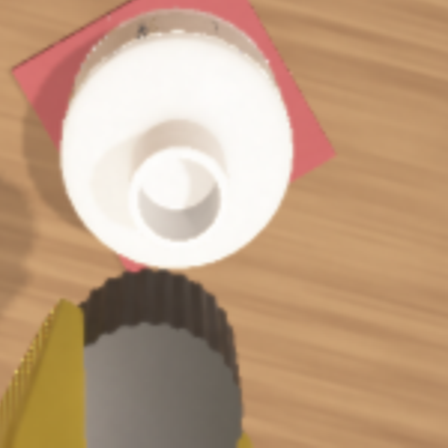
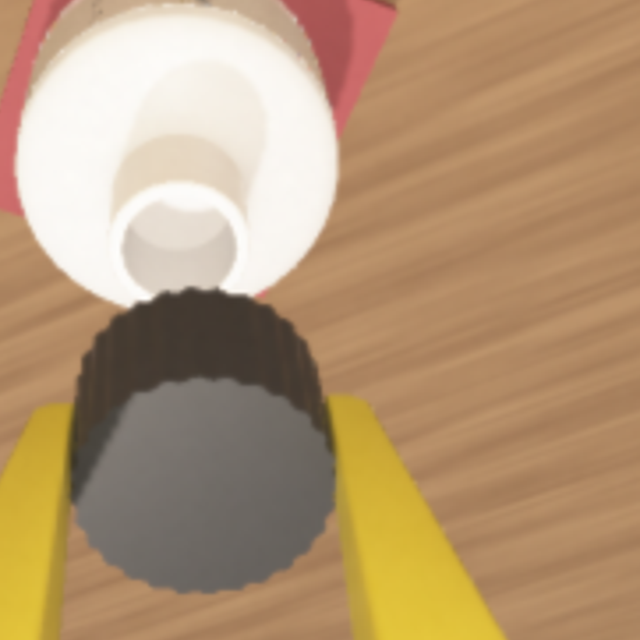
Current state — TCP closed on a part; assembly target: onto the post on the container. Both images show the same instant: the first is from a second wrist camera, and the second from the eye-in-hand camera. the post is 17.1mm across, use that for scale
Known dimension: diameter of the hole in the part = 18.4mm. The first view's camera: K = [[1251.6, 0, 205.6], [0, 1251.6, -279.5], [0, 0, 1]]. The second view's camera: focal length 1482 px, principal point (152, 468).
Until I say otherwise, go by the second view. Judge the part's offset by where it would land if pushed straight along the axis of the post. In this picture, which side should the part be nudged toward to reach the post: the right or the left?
It should be nudged toward the left.
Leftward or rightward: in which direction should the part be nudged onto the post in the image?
Leftward
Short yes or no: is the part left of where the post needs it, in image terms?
No
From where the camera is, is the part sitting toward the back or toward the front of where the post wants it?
front
